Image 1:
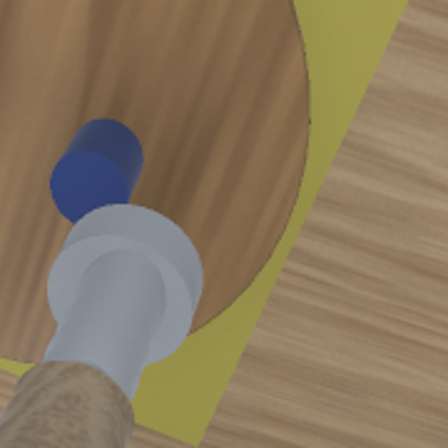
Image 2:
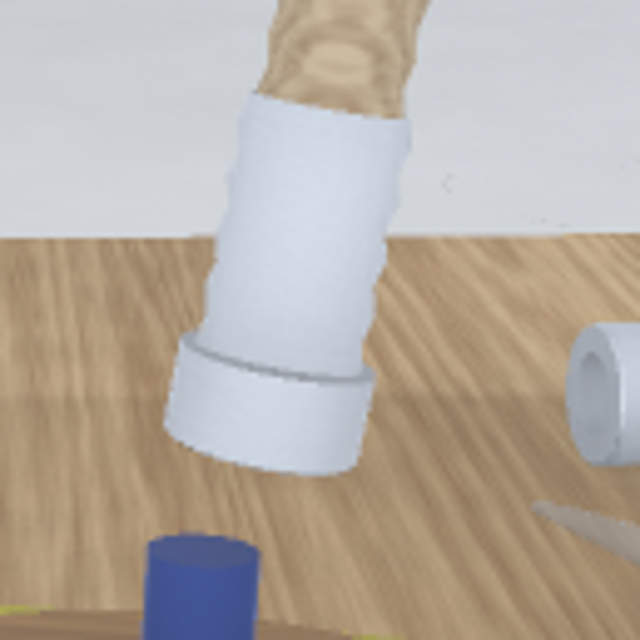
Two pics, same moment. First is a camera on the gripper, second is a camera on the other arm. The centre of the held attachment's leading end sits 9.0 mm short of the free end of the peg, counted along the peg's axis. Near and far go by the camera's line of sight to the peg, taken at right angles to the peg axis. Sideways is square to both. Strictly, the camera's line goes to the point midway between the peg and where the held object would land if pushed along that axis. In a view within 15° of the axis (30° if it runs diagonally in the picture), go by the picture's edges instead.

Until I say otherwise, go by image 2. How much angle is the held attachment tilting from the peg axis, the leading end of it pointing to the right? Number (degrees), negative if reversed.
-8
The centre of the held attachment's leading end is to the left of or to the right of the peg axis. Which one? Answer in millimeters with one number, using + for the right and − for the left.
+5.0
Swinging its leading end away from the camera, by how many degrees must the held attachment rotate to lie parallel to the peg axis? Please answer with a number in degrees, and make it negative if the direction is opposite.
-2
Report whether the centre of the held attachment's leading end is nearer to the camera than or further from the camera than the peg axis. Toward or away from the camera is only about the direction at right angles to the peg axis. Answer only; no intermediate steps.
Further
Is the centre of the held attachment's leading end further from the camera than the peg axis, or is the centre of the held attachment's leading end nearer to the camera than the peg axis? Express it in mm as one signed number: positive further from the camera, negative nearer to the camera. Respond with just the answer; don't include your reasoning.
+9.7
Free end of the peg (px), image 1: (89, 190)
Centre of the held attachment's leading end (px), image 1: (134, 269)
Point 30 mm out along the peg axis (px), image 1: (47, 269)
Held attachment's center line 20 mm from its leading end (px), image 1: (102, 344)
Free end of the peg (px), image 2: (203, 550)
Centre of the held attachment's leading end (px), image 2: (259, 444)
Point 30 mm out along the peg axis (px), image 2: (220, 252)
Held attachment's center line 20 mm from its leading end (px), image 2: (298, 256)
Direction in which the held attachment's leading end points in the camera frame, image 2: [-0.16, 0.95, 0.28]
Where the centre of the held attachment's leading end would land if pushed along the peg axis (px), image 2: (254, 527)
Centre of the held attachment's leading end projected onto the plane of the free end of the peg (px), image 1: (142, 246)
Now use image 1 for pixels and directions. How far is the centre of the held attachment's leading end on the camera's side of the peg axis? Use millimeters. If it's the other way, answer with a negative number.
-4.0
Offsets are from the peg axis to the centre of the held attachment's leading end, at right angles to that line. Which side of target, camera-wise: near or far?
Far.
